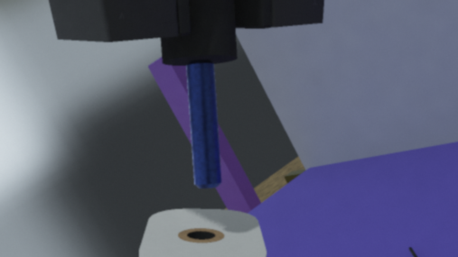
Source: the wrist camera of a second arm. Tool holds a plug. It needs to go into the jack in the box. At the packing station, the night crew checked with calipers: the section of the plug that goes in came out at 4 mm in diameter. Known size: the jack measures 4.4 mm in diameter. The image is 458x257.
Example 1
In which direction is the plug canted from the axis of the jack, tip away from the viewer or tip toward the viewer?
toward
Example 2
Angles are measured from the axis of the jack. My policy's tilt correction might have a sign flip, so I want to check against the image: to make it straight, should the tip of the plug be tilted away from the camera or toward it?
The tip should be tilted away from the camera.
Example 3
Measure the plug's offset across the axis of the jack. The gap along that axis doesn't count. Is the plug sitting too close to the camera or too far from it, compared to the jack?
Too close
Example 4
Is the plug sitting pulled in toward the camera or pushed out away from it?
Pulled in toward the camera, 1.1 mm.
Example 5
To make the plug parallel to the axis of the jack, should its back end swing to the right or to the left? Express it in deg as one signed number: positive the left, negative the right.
-5
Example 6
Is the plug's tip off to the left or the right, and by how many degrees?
The right, 5°
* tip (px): (208, 187)
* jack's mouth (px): (201, 235)
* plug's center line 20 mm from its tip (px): (198, 46)
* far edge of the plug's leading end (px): (208, 186)
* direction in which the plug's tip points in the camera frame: [0.07, 0.99, 0.14]
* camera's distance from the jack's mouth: 9.3 cm
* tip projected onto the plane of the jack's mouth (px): (207, 237)
